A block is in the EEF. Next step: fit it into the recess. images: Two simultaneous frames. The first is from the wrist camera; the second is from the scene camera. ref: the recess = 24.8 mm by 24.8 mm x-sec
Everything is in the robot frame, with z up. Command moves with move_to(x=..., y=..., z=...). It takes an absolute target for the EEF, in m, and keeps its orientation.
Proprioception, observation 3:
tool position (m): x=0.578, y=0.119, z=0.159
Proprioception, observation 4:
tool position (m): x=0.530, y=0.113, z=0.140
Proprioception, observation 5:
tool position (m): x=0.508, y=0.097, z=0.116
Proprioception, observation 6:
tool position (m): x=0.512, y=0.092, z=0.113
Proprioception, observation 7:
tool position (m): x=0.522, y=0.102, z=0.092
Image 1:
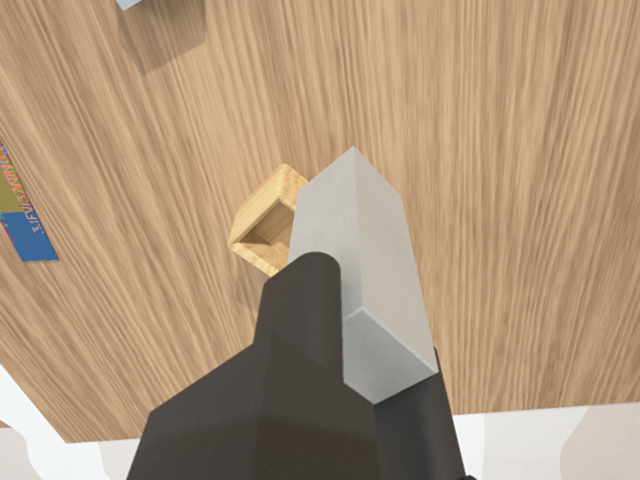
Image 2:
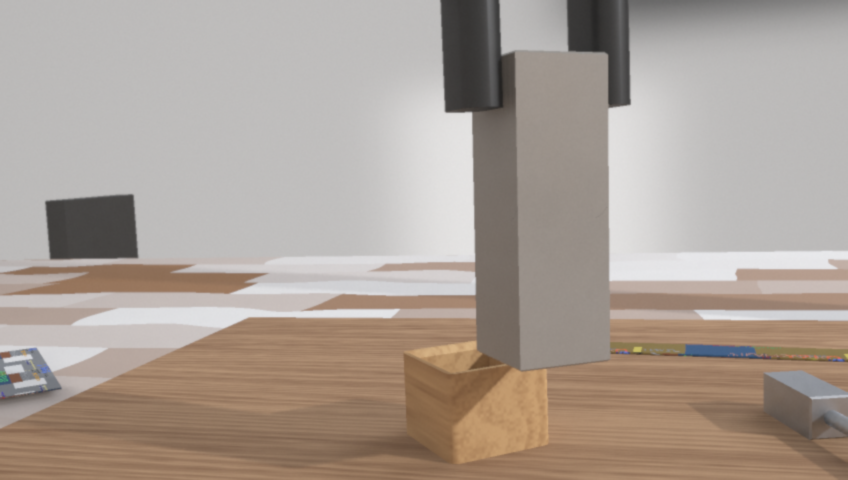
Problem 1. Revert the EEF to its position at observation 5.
move_to(x=0.508, y=0.097, z=0.116)
